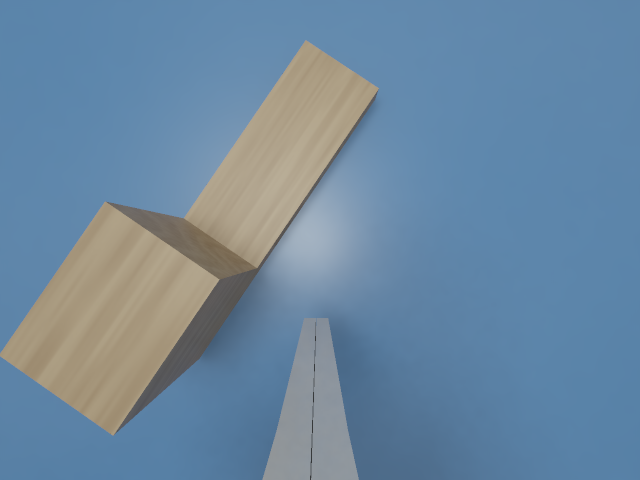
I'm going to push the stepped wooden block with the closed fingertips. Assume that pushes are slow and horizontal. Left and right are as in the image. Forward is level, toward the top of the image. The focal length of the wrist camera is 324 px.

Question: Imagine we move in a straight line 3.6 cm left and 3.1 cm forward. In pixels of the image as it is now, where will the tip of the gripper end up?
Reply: [212, 246]

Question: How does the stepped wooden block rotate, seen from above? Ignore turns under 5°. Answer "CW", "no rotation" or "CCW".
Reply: CCW

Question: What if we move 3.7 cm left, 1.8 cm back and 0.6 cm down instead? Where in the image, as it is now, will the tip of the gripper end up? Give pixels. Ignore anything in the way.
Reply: [212, 383]
